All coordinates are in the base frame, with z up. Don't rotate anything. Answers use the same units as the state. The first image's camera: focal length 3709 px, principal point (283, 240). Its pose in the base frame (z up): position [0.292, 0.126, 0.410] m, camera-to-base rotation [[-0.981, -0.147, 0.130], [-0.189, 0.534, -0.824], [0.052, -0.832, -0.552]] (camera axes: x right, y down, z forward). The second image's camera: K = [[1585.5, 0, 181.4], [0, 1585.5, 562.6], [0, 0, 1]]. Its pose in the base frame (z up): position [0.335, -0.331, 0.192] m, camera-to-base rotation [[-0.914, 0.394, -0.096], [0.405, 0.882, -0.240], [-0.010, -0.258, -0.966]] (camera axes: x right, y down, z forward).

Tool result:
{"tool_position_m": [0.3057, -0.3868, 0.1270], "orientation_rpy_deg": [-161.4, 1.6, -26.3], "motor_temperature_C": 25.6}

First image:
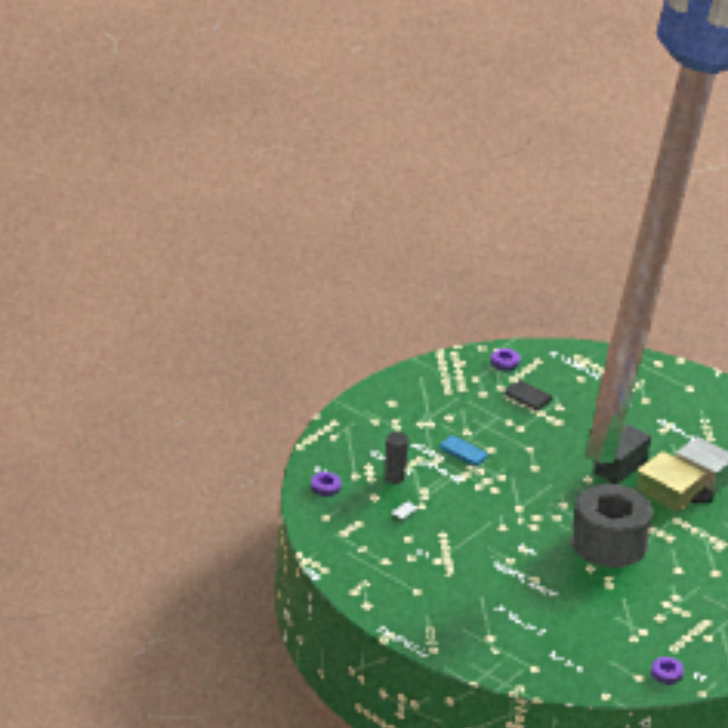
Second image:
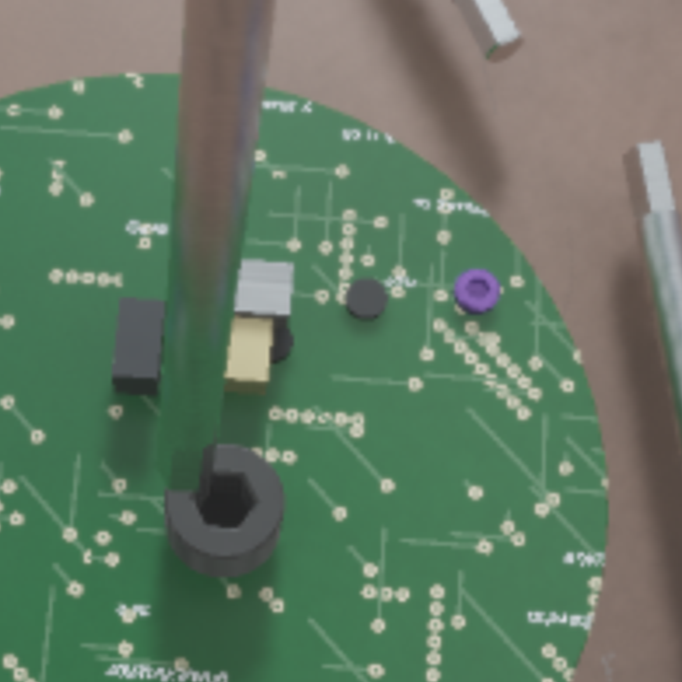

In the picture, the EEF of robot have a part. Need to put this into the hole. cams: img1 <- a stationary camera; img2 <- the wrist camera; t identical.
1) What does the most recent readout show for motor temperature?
25.6 C
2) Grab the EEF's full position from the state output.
[0.3057, -0.3868, 0.1270]
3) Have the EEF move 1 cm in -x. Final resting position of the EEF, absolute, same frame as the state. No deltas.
[0.2957, -0.3868, 0.1270]
